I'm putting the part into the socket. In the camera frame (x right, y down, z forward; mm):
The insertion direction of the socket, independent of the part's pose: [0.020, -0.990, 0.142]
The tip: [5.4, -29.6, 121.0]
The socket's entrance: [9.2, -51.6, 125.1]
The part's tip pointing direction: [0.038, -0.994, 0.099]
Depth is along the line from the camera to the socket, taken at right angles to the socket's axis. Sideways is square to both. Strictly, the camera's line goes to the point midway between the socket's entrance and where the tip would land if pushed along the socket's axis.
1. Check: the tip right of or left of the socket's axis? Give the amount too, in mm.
Left, 3.3 mm
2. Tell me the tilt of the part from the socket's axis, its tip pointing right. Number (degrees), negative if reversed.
1
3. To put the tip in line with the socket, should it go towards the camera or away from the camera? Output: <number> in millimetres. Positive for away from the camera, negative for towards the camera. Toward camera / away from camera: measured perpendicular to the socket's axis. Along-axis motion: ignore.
1.0
